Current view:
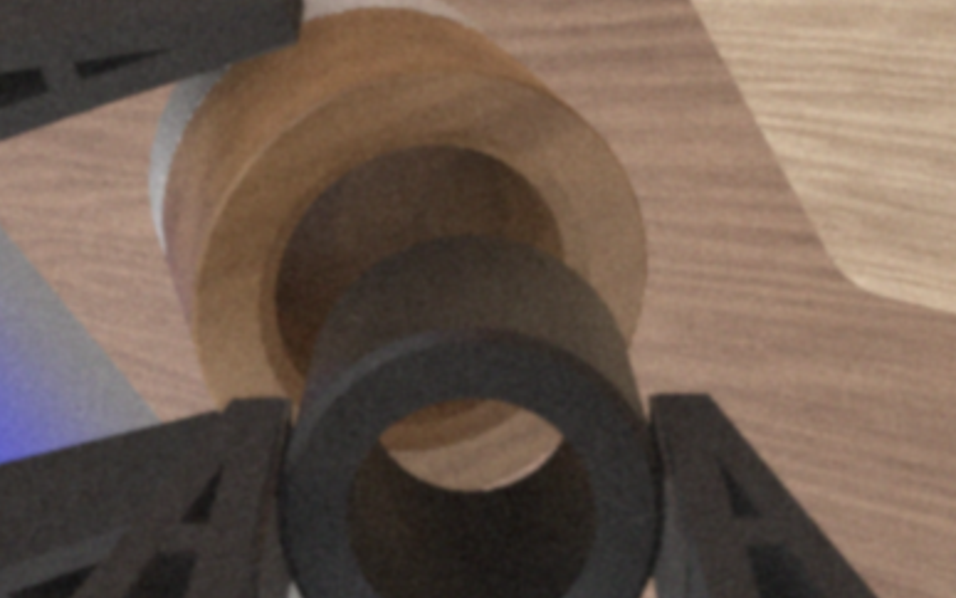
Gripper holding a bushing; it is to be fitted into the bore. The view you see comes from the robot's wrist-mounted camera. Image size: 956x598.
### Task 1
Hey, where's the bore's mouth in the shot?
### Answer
(428, 295)
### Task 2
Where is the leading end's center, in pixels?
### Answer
(470, 391)
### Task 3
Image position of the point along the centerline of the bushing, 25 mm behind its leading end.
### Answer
(471, 500)
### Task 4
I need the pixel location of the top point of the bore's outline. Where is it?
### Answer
(427, 151)
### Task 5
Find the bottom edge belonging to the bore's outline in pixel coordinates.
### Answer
(430, 432)
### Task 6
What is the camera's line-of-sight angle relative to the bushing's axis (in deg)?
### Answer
20°
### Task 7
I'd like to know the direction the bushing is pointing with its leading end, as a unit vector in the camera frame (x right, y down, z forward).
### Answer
[-0.01, -0.17, 0.99]
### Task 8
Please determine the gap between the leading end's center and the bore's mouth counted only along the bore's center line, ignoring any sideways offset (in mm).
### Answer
14.8 mm
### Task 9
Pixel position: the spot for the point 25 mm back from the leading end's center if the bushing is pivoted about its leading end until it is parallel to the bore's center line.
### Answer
(555, 525)
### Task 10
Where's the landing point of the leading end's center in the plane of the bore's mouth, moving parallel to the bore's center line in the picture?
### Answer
(430, 328)
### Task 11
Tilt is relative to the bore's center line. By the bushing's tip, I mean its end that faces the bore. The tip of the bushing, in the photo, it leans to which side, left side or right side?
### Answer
right
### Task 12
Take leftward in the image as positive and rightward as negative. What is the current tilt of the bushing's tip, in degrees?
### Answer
-16°
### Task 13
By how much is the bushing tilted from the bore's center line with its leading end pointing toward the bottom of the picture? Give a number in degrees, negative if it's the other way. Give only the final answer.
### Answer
6
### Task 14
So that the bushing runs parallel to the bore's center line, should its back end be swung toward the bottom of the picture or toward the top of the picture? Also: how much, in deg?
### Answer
down, 6°
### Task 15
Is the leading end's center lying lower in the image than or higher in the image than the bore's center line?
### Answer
lower
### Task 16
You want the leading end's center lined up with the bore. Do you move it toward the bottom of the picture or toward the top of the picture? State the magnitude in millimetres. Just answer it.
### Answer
up, 3.7 mm
